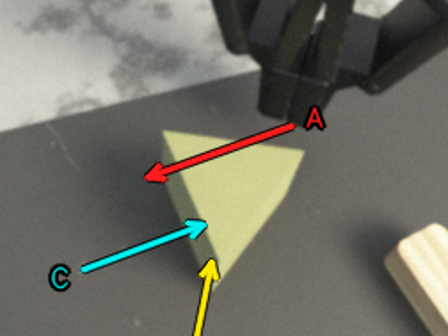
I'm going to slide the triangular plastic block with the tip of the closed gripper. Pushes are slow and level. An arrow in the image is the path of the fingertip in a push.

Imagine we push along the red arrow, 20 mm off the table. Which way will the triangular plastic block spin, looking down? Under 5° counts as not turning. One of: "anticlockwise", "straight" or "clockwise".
anticlockwise
